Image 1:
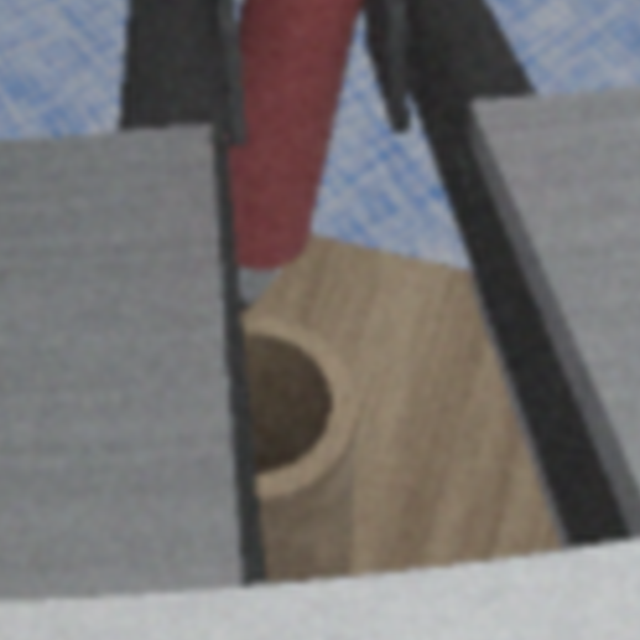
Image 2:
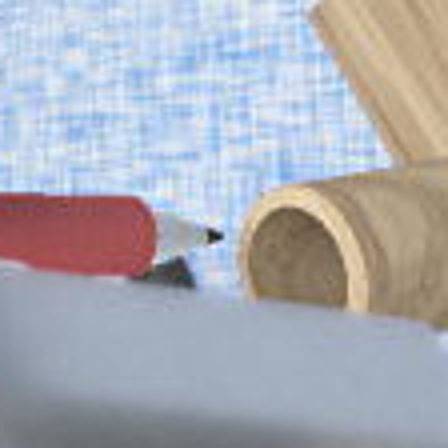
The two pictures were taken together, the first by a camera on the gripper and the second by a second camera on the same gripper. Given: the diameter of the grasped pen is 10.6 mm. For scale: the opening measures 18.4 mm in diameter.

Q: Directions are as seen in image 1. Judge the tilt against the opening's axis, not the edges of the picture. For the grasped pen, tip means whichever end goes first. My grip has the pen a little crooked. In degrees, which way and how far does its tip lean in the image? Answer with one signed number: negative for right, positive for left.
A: 9°
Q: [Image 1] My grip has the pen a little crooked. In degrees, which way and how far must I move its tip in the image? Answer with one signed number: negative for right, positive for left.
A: -9°
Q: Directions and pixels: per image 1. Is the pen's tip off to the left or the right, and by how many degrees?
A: The left, 9°
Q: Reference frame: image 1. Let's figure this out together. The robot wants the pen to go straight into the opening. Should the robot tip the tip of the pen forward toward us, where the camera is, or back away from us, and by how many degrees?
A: Back away from us, 3 degrees.
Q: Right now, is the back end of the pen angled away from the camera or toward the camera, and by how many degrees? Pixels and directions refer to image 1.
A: Away from the camera, 3 degrees
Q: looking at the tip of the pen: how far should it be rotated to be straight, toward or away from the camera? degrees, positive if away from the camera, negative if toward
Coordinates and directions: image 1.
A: +3°
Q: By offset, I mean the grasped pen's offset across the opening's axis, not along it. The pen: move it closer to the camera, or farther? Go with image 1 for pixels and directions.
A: Closer
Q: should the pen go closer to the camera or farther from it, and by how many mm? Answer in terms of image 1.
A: closer to the camera, 10 mm
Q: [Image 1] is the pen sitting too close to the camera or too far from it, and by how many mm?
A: too far from the camera, 10 mm
